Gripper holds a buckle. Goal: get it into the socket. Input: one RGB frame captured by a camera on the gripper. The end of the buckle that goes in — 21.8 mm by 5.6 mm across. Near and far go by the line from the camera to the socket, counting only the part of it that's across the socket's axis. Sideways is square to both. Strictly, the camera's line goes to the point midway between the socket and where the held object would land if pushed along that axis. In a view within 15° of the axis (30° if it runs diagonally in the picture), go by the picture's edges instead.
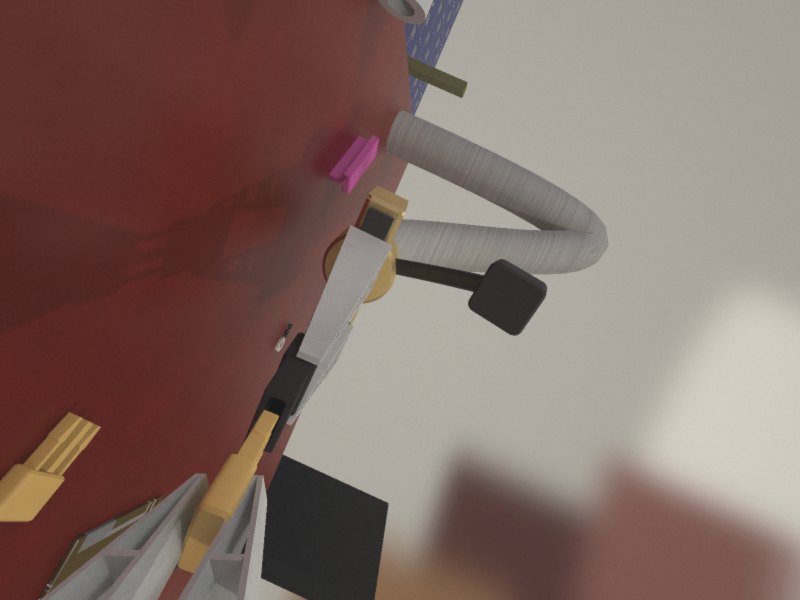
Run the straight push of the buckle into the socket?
Yes. It's lined up and straight, so push it straight in.
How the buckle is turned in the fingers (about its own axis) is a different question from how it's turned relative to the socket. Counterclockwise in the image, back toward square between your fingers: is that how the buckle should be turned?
Yes
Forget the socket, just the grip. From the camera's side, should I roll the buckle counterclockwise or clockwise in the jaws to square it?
counterclockwise
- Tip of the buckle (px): (262,433)
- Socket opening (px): (268,422)
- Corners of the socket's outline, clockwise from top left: (269,395), (287,402), (267,448), (250,441)
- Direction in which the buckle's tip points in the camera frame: [0.05, -0.36, 0.93]
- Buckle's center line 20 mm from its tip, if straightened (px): (237,478)
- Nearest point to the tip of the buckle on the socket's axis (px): (262,432)
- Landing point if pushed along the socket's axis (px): (268,423)
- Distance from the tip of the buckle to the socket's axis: 0.4 mm
